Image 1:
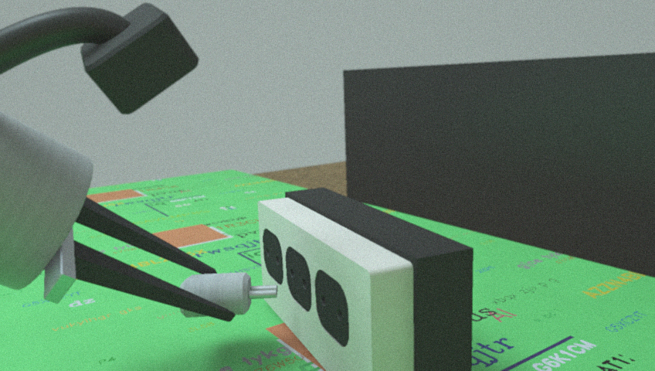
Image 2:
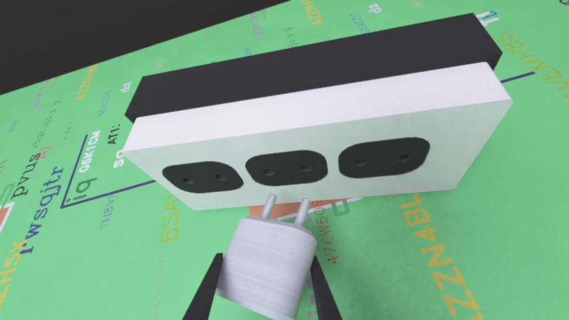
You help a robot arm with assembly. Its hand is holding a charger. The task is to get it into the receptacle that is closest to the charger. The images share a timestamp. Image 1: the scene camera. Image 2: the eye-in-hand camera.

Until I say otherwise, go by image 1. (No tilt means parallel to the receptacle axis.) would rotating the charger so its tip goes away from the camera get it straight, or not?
yes
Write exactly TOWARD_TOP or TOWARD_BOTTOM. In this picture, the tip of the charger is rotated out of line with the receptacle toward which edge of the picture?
TOWARD_BOTTOM
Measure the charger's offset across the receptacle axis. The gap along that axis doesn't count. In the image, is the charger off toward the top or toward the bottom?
Bottom
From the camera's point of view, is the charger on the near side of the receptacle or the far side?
The far side.
